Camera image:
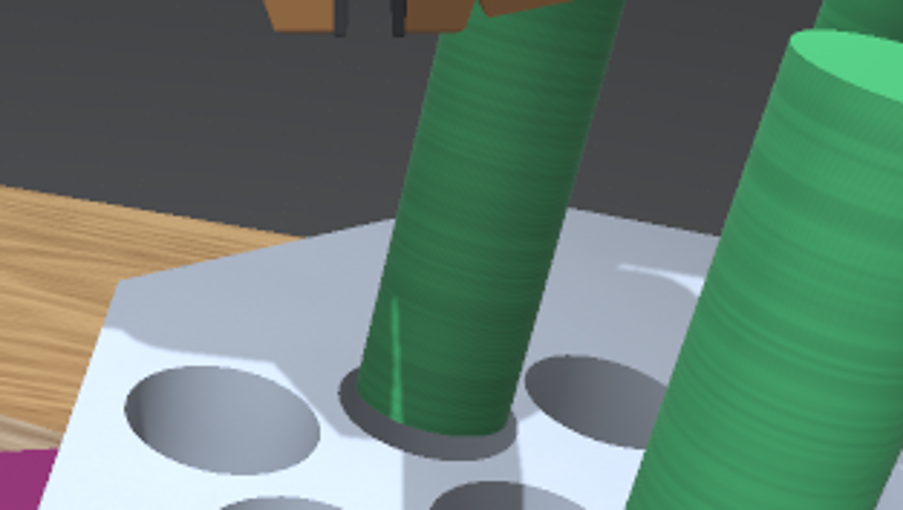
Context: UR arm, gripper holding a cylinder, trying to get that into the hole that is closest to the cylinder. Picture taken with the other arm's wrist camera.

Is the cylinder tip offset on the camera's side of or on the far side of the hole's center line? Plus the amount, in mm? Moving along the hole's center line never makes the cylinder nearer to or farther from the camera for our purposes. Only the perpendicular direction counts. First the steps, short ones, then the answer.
Tip at [431, 400], hole at [428, 408]
Gap along the axis ≈ 1.5 mm
Pushed straight in, it lands at [429, 409]
Its miss has a component of 1.3 px towards the camera
Scale that way ≈ 3.69 px/mm
Offset = 1.3 / 3.69 = 0.4 mm
Answer: camera's side, 0.4 mm

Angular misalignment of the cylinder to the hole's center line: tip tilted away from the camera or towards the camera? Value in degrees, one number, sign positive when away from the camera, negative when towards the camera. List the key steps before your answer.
If it were straight, the cylinder would be seen about 60° from end-on
It's seen about 68° from end-on
Its rear end leans 68 - 60 = 8° away from the camera, so its tip points towards the camera
Answer: -8
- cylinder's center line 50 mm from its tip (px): [526, 39]
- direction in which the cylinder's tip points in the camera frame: [-0.22, 0.92, 0.33]
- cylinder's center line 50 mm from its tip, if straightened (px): [525, 49]
